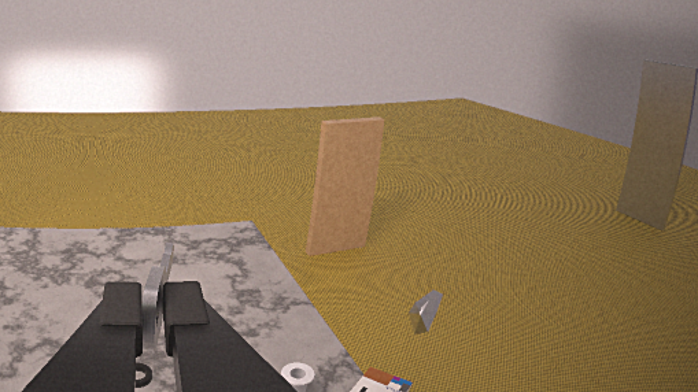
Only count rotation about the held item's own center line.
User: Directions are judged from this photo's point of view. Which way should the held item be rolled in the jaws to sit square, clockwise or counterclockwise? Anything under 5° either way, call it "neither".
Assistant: neither
